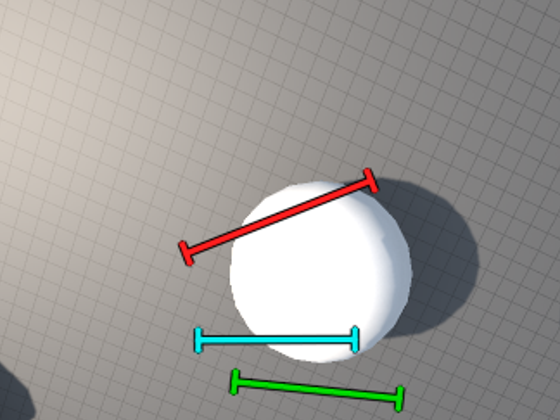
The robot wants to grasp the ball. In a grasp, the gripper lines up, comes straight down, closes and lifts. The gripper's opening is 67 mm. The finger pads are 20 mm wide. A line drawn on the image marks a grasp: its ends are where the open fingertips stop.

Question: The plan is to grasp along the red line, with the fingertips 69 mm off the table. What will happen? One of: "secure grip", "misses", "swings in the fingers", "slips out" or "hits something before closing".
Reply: misses
